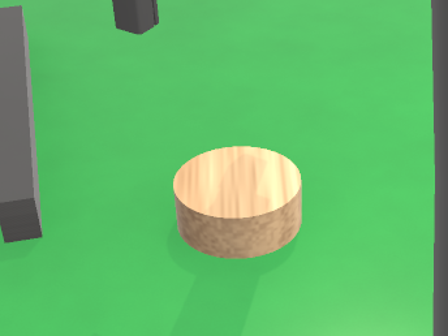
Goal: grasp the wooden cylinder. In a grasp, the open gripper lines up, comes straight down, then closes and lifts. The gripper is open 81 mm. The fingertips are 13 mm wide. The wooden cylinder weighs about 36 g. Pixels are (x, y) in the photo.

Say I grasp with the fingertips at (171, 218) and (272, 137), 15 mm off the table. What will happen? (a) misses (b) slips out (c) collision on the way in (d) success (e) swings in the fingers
d
